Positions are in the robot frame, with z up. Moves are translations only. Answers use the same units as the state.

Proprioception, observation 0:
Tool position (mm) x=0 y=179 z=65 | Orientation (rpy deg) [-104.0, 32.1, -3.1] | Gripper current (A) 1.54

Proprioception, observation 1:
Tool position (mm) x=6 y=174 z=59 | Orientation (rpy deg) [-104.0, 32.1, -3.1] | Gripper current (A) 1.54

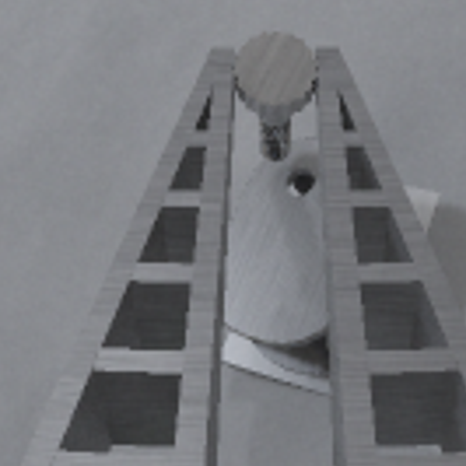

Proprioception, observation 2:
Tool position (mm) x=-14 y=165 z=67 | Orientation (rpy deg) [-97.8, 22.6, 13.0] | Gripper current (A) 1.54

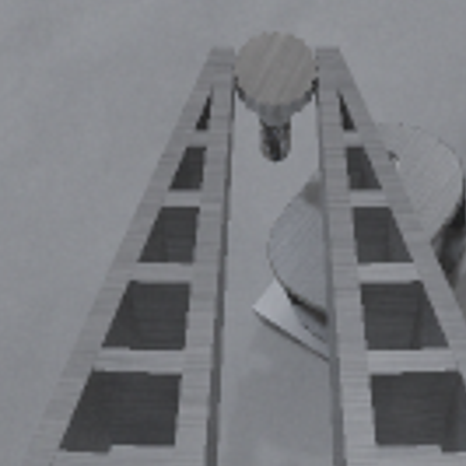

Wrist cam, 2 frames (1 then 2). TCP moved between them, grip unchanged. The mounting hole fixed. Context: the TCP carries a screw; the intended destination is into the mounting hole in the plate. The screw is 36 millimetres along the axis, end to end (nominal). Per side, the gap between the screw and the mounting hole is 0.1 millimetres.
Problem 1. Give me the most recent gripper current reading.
1.54 A

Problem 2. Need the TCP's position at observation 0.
x=0 y=179 z=65
